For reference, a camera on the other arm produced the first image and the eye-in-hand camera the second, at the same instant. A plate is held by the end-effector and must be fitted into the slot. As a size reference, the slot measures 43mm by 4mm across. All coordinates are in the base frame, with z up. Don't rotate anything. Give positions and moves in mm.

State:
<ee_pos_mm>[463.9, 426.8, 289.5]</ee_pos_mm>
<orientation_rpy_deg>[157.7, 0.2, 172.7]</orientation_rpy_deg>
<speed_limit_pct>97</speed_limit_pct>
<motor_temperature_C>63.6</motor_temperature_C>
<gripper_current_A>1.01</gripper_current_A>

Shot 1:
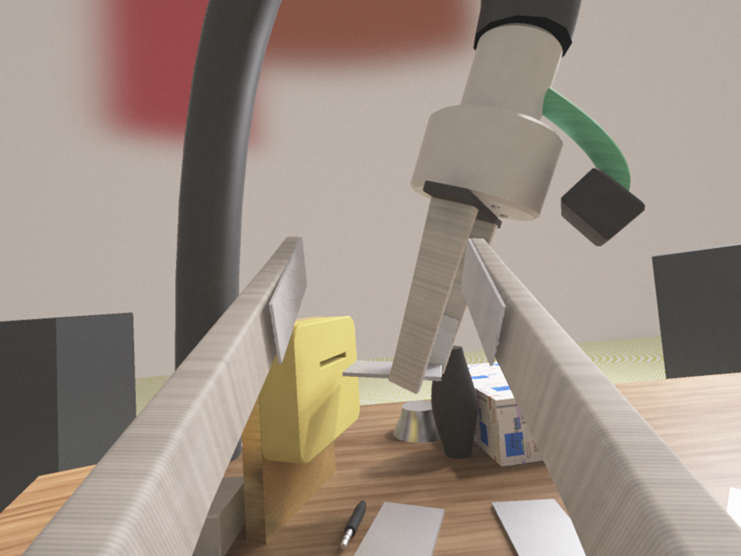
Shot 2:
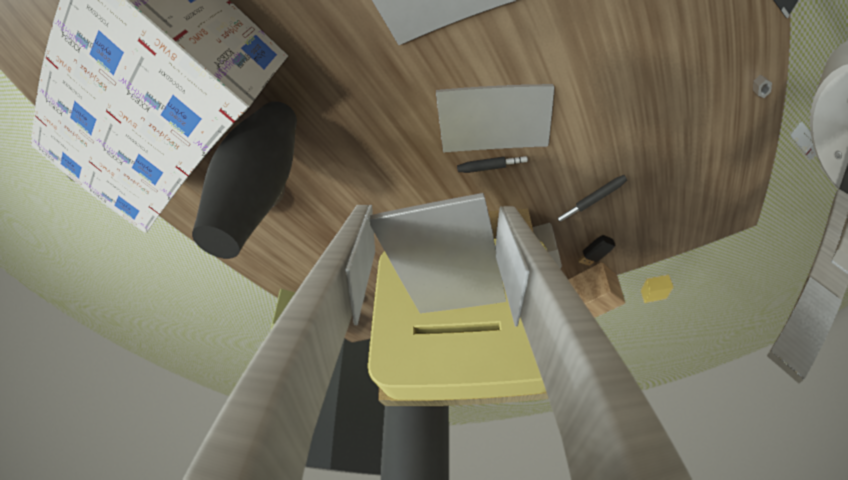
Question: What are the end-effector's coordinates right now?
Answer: [463.9, 426.8, 289.5]
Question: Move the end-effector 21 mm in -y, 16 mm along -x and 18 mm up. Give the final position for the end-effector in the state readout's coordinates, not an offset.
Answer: [447.9, 405.8, 307.5]
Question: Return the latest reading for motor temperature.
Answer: 63.6 C
